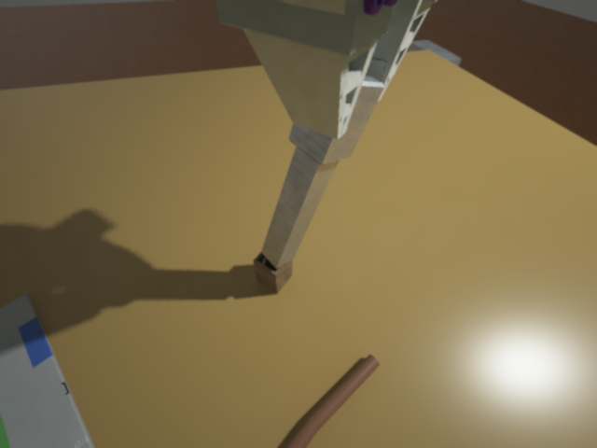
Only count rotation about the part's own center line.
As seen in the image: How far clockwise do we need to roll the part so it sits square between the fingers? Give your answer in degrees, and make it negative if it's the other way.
-14
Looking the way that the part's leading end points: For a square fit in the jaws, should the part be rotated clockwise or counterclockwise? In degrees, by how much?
Counterclockwise, 14°
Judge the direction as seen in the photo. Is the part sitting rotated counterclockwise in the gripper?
No
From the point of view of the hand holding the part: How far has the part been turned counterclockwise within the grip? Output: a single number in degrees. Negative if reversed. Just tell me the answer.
-14
